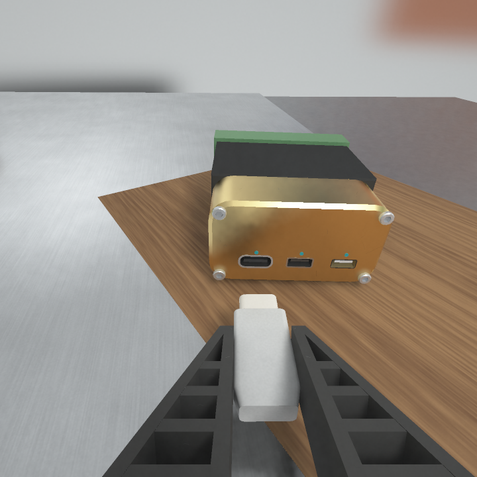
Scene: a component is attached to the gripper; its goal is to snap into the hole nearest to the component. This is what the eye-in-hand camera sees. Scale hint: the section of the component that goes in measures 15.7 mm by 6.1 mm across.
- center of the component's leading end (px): (257, 299)
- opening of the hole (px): (255, 261)
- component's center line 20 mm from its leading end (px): (261, 336)
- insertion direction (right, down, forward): [0.00, -0.57, 0.82]
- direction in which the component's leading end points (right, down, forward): [-0.01, -0.51, 0.86]
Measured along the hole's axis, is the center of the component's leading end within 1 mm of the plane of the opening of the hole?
no
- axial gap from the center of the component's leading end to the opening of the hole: 32.7 mm
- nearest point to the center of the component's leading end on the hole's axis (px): (259, 309)
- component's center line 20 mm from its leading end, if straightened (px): (260, 339)
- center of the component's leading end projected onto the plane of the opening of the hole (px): (254, 252)
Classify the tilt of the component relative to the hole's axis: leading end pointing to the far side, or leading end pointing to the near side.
far side
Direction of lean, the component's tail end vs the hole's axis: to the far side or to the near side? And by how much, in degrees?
4° to the near side
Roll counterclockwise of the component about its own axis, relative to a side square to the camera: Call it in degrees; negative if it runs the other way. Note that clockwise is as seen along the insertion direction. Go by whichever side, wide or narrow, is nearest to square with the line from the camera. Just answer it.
-6
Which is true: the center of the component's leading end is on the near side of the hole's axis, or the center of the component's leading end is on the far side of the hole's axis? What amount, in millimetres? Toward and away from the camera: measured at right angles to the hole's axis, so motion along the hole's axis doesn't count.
6.1 mm to the near side
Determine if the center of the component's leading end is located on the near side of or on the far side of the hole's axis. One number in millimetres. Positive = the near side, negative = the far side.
6.1
